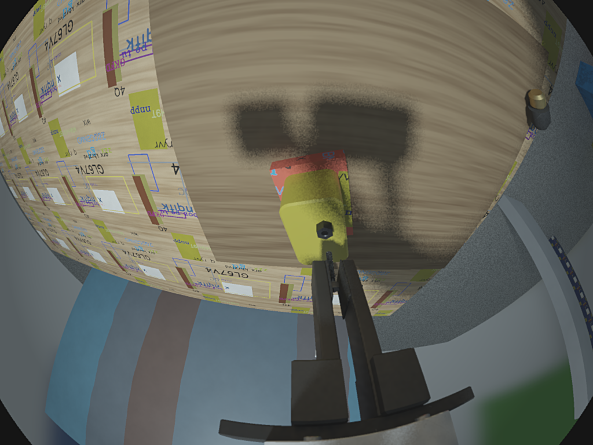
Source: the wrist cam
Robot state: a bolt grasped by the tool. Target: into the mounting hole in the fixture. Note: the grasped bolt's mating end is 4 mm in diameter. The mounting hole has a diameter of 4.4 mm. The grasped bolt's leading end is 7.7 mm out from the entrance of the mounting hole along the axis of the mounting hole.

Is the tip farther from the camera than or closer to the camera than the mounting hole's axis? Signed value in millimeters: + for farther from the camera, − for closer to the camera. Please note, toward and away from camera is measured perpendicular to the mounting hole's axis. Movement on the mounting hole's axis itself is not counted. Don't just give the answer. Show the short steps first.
Tip at (328, 252), mounting hole at (324, 233)
Gap along the axis ≈ 7.7 mm
Pushed straight in, it lands at (328, 243)
Its miss has a component of 10.2 px farther from the camera
Scale that way ≈ 0.99 px/mm
Offset = 10.2 / 0.99 = 10.3 mm
Answer: 10.3
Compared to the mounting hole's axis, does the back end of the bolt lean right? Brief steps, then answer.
Tip at (328, 252)
20 mm back along its center line: (332, 279)
If it were straight, that would be at (330, 279)
The difference has a component of 1.9 px right
At about 1.67 px/mm, that's 1.9 / 1.67 = 1.1 mm
Its back end leans asin(1.1 / 20) = 3° that way, so its tip points left
Answer: yes
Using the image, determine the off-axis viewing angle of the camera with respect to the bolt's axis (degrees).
52
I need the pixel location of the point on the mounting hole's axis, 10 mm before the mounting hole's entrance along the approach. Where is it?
(325, 245)
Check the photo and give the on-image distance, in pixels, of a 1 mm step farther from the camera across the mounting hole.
1.0
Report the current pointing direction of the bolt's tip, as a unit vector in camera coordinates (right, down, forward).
[0.00, -0.70, 0.71]
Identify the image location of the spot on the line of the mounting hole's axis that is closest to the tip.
(325, 243)
